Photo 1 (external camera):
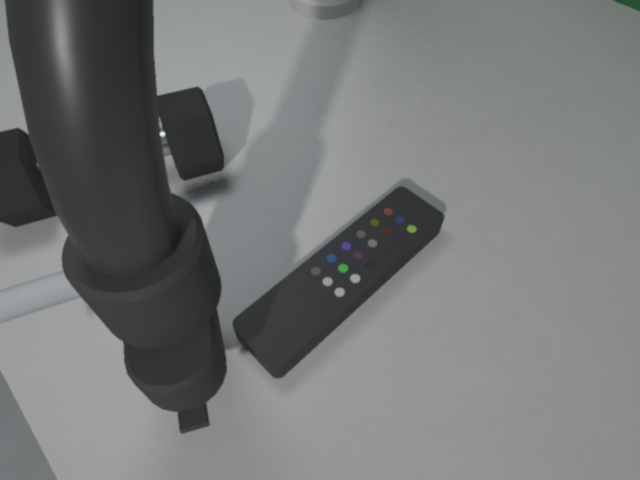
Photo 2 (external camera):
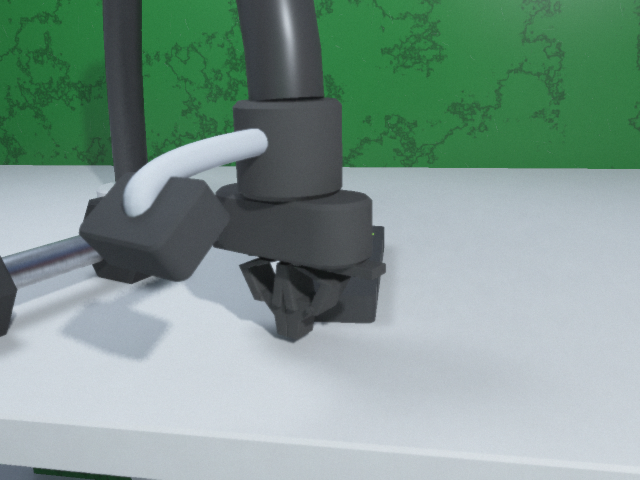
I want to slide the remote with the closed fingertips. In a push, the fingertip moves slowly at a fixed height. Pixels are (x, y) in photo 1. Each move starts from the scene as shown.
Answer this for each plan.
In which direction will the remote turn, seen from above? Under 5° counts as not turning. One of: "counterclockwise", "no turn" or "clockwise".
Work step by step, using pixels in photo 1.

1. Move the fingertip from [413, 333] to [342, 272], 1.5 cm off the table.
Center of mass: [346, 272]
Looking along the push, its line passes 0.5 cm left of the center of mass.
Pushing on the left turns it clockwise.
Answer: clockwise

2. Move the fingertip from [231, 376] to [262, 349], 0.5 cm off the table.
Center of mass: [346, 272]
Looking along the push, its line passes 0.1 cm right of the center of mass.
That leaves almost no lever to turn it.
Answer: no turn
